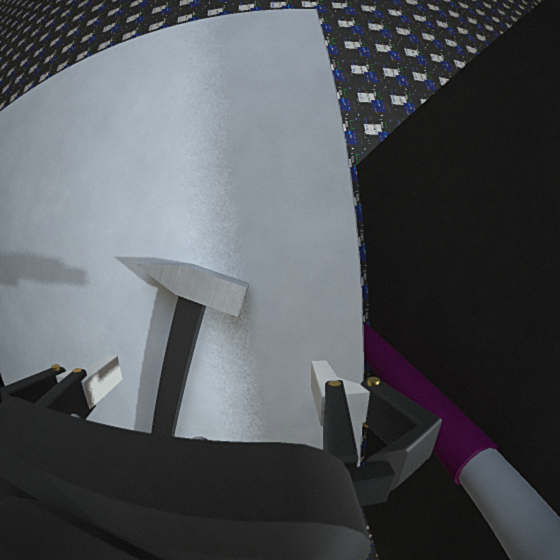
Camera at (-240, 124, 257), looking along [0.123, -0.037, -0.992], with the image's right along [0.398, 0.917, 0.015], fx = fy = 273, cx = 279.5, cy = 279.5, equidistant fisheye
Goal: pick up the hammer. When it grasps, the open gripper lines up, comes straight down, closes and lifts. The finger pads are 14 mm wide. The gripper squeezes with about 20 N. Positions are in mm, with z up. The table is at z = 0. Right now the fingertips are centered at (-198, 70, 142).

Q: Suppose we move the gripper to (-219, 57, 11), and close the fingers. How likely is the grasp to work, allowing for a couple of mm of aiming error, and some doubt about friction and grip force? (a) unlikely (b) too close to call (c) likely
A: c
